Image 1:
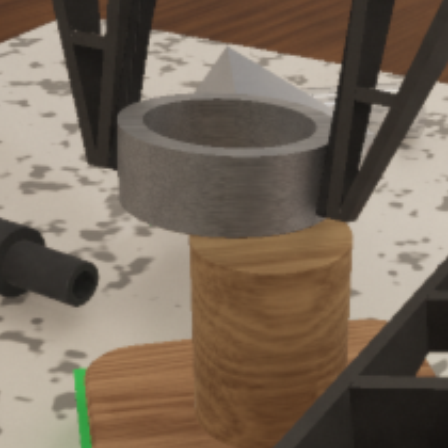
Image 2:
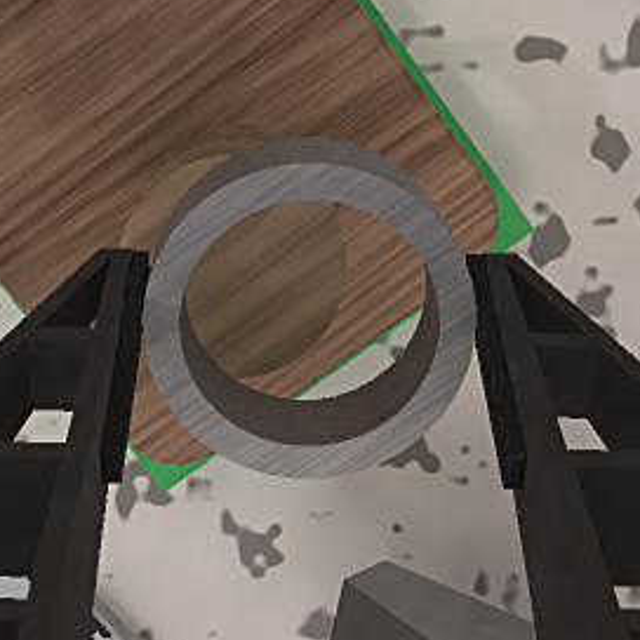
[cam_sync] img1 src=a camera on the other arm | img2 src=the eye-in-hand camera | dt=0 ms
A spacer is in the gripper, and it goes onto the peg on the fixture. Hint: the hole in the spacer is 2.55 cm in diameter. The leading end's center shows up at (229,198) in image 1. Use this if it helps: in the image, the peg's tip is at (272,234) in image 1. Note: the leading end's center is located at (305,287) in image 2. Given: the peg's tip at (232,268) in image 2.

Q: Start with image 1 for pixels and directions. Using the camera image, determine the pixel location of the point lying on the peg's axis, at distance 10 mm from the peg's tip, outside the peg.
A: (272,175)
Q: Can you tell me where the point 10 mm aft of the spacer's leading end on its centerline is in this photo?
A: (230,136)
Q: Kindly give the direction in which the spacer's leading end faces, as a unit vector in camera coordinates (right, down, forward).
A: [-0.11, 0.92, 0.38]
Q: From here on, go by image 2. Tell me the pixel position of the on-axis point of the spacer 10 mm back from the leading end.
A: (308,318)
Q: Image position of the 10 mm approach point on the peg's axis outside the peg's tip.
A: (229,288)
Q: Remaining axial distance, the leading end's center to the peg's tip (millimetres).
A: 3.8 mm
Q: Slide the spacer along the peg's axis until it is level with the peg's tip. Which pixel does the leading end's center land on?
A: (304,280)
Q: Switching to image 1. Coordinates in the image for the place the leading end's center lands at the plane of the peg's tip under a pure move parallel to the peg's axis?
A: (229,220)
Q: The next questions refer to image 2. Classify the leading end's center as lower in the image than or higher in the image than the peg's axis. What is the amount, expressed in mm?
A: Lower, 1.3 mm
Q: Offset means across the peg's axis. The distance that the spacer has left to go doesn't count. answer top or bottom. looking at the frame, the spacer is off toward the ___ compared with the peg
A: bottom
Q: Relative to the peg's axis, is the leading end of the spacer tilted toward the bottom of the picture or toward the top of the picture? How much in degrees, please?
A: Up, 5°
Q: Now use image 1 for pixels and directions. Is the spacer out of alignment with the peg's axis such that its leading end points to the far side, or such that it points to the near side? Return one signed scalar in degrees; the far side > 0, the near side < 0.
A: -5
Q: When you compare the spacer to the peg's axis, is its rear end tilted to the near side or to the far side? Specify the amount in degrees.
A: Far side, 5°
